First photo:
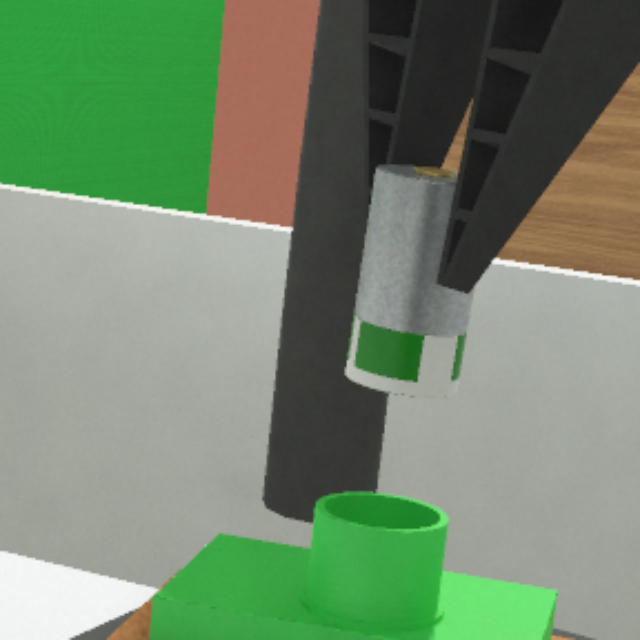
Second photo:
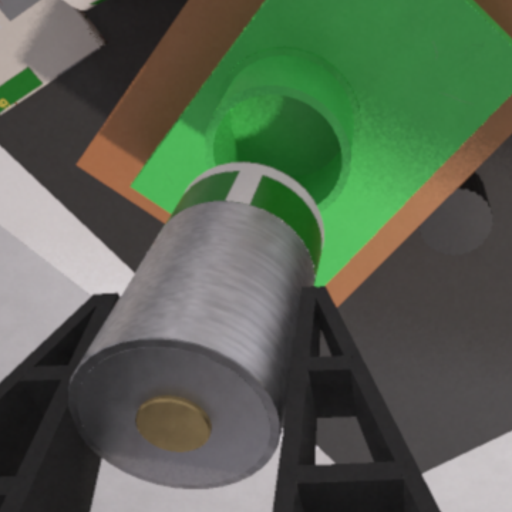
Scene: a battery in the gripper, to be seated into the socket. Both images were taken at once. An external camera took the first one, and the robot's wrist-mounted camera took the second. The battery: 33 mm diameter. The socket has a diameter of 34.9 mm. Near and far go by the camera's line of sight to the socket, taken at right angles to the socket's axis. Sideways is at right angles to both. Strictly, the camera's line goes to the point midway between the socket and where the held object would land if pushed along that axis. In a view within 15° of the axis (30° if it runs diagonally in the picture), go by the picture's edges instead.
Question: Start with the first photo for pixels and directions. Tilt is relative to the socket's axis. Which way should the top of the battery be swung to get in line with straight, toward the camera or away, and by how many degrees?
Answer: Away from the camera, 2°

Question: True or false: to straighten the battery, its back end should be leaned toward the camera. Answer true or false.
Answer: false

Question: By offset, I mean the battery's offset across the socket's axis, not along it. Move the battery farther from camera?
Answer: Yes

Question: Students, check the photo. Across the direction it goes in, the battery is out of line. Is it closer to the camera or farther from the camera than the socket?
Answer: Closer

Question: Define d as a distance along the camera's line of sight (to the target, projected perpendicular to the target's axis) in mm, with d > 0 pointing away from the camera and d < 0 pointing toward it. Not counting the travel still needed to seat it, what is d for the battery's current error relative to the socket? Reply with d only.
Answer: -1

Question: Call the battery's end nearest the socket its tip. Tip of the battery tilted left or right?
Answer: Left

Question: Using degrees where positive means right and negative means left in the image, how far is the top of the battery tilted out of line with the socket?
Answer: 2°

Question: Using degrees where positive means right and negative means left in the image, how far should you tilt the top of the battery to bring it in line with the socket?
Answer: -2°

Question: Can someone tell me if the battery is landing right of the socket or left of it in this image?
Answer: It's landing right of it.
